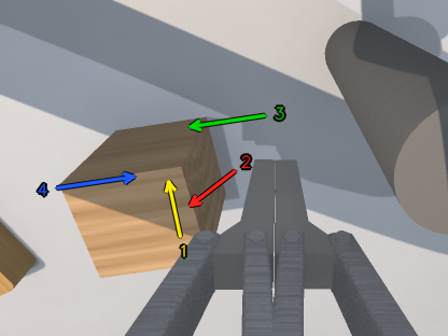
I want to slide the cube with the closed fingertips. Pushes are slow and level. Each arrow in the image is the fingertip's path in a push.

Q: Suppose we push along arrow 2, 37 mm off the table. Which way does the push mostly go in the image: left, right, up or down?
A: left

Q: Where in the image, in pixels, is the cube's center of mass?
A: (158, 190)

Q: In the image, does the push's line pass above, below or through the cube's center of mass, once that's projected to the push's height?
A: Below it

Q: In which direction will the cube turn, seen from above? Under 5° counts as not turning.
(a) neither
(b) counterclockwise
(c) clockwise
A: c
